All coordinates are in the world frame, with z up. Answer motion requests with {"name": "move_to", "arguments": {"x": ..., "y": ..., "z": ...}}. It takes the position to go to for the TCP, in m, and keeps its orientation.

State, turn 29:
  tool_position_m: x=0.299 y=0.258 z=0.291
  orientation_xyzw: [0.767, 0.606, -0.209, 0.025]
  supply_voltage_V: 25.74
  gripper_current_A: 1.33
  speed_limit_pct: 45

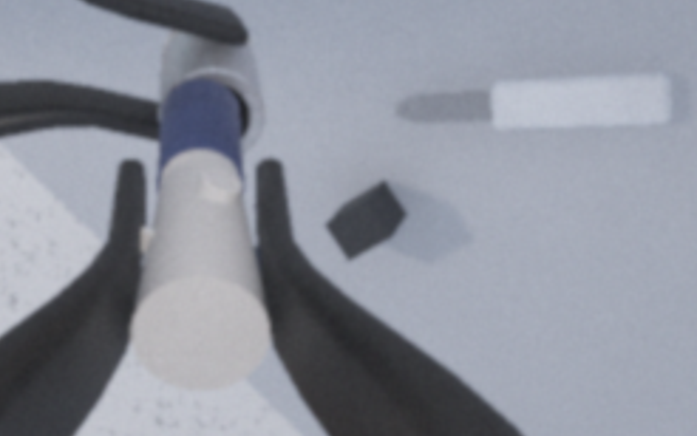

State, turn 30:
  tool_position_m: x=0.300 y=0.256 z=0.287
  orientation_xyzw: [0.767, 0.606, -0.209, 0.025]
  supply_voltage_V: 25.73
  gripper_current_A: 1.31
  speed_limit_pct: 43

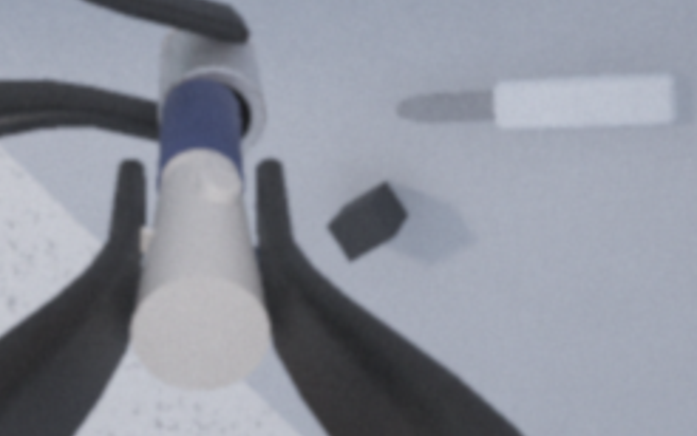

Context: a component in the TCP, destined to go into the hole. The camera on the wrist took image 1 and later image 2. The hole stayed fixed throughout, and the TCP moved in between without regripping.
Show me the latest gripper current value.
1.31 A
